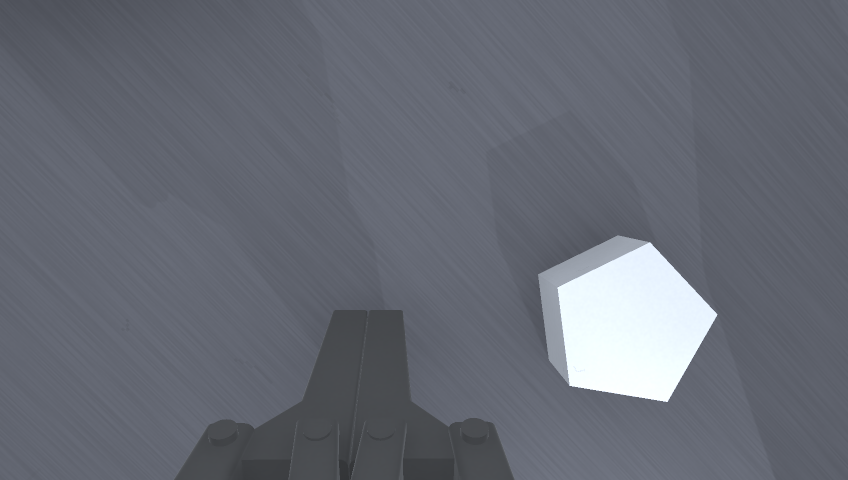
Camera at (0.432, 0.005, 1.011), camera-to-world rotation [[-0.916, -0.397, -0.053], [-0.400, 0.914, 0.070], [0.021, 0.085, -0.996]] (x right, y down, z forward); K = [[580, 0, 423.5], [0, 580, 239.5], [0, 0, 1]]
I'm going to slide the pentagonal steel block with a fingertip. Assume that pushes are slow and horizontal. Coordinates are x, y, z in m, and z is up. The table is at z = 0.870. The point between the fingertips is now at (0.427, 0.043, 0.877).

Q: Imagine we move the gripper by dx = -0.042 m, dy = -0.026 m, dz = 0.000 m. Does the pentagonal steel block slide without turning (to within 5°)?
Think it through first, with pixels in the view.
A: The push goes from (369, 349) to (578, 317).
In the view, it goes mostly right.
The center of mass is at (616, 317). Projected to the push's height, it's at (612, 314).
The push's line passes through the center of mass.
Pushing right, through the center of mass, slides it with almost no turn.
Answer: Yes.
